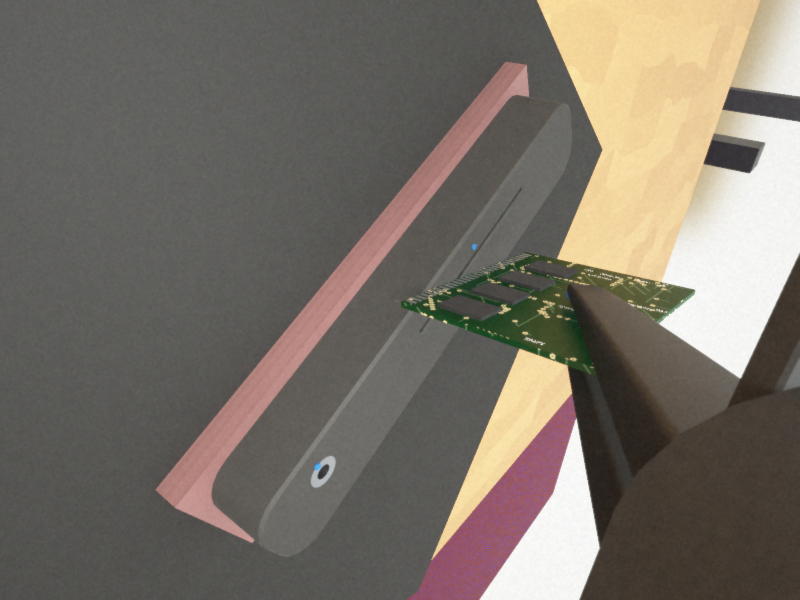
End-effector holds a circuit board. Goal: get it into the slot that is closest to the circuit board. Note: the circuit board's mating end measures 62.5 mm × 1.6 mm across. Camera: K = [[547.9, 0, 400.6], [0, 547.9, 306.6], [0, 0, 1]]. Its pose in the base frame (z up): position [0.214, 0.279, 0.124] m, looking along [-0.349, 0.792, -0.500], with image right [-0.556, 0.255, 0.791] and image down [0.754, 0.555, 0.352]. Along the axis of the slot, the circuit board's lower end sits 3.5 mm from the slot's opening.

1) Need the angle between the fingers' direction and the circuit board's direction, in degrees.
47.1
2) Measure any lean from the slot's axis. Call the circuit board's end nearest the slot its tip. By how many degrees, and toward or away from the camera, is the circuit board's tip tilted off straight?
8.9 degrees, away from the camera.
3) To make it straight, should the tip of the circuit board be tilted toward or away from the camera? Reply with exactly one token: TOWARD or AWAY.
TOWARD
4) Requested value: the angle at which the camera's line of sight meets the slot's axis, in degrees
65.2
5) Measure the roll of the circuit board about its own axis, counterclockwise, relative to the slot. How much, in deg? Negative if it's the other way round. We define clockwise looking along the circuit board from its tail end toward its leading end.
-34.2
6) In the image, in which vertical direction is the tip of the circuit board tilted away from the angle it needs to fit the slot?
Down
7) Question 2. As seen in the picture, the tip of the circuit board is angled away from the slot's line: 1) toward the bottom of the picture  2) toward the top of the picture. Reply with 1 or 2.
1
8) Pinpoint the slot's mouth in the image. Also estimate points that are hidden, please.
[475, 255]
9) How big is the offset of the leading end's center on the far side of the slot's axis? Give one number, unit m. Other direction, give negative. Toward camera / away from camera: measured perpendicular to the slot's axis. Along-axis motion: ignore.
-0.006
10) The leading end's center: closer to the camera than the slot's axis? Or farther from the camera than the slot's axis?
Closer
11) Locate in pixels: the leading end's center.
[470, 275]
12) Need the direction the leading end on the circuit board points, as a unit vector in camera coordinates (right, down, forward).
[-0.73, -0.26, 0.63]
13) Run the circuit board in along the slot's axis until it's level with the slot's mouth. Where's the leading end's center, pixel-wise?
[460, 272]
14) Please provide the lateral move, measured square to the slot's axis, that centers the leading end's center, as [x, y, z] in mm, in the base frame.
[-8.7, 1.8, 0.0]
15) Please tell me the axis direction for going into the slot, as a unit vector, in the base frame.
[0.00, 0.00, -1.00]
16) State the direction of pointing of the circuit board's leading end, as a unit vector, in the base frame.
[-0.01, 0.17, -0.98]
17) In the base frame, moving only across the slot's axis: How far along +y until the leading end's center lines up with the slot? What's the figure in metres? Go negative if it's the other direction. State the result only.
0.002
